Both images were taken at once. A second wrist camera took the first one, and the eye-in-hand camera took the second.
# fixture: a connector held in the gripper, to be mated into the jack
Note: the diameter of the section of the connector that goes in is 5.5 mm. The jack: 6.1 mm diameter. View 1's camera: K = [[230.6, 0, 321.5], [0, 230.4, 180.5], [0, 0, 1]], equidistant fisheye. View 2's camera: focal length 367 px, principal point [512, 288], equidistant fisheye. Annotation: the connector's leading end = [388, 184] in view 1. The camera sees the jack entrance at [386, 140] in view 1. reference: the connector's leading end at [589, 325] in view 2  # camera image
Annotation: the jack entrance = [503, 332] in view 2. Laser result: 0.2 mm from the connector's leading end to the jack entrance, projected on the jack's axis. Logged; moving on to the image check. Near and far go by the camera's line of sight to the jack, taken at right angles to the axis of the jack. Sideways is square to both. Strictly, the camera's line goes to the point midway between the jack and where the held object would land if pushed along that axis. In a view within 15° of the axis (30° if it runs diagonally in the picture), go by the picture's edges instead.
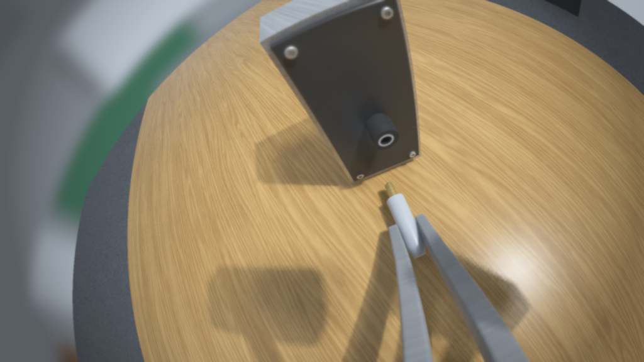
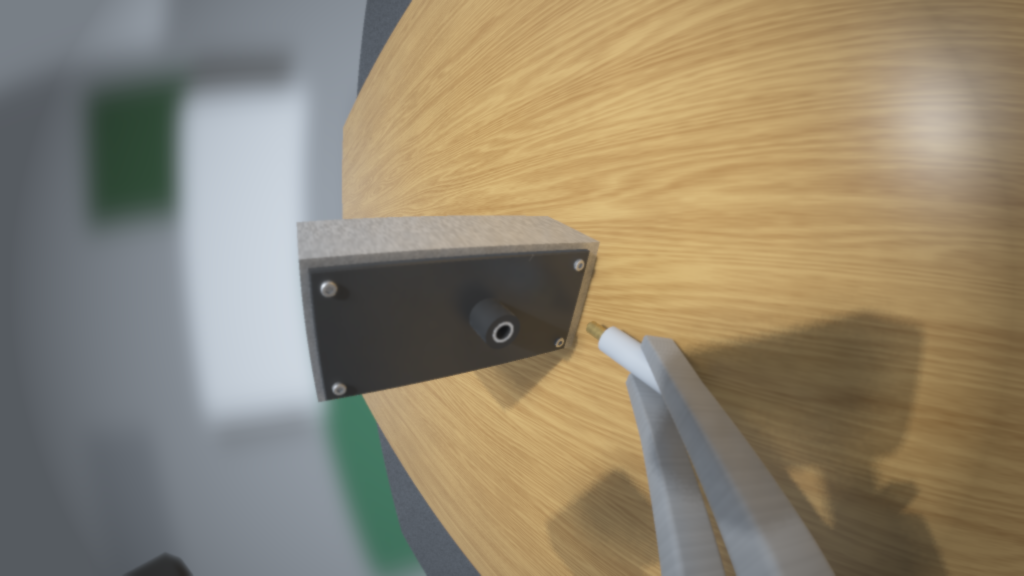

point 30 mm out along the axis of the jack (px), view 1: [412, 193]
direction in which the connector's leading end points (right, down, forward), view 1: [-0.25, -0.80, 0.55]
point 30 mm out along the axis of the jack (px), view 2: [557, 386]
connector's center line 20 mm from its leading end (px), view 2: [624, 350]
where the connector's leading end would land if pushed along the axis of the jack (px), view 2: [589, 325]
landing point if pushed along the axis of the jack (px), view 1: [387, 183]
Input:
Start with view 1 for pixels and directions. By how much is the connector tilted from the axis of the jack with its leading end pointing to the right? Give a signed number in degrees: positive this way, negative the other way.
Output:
-2.3
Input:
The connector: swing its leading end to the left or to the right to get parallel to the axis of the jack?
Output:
right
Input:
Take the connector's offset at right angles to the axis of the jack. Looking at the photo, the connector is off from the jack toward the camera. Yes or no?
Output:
No
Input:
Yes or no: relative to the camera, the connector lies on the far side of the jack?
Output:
Yes
